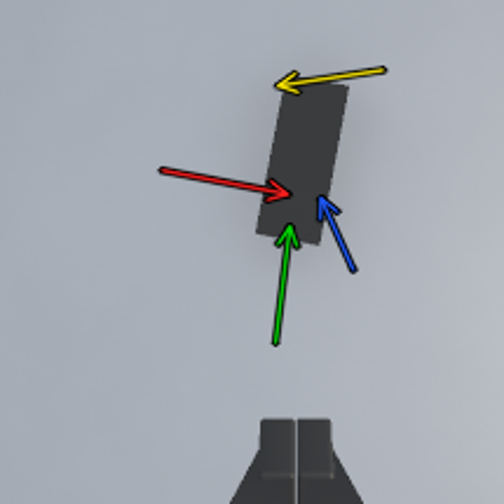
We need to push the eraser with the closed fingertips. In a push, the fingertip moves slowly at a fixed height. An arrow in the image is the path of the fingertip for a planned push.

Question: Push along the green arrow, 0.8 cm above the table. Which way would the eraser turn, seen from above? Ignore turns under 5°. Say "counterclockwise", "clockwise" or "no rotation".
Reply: no rotation
